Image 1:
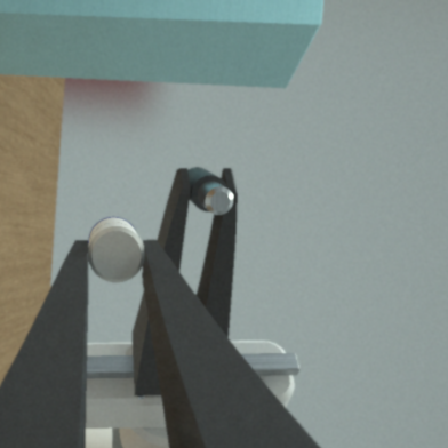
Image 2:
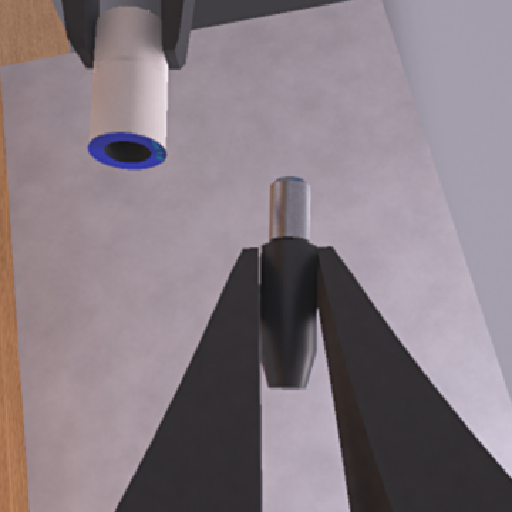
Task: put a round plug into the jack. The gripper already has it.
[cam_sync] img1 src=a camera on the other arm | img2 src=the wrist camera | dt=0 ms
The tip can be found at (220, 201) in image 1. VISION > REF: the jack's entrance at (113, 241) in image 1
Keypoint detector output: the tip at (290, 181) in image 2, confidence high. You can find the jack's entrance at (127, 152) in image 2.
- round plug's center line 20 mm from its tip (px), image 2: (288, 276)
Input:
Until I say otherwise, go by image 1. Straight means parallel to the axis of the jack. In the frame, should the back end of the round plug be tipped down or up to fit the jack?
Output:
down
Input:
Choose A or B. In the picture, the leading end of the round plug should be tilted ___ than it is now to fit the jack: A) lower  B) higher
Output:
B
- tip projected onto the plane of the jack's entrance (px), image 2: (290, 178)
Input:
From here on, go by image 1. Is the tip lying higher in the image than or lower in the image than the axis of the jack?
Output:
higher
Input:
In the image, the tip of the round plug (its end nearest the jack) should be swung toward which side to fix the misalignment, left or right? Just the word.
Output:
left
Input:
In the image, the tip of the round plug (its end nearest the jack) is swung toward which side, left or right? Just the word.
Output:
right
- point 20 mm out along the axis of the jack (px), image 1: (111, 234)
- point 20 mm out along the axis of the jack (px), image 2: (123, 251)
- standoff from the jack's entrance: 0.5 mm
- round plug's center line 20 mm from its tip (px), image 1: (205, 190)
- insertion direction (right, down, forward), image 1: [0.06, 0.17, -0.98]
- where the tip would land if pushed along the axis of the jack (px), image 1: (220, 201)
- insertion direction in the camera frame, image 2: [-0.03, -0.96, 0.27]
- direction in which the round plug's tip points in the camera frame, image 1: [0.10, 0.29, -0.95]
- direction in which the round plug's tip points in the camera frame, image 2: [0.01, -0.99, 0.16]
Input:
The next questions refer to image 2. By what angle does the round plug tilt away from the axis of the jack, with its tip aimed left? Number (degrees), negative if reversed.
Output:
-1
